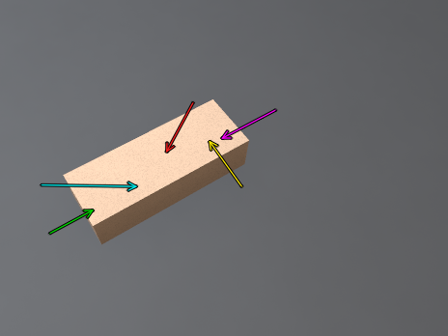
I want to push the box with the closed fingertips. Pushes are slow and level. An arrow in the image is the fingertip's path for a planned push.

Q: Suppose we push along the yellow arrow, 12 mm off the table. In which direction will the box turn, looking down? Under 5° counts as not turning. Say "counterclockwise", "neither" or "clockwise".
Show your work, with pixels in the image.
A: The push goes from (241, 186) to (209, 141).
In the image, it goes mostly up.
The center of mass is at (159, 169).
The push's line passes right of the center of mass.
Pushing up, right of the center of mass, turns it counterclockwise.
Answer: counterclockwise
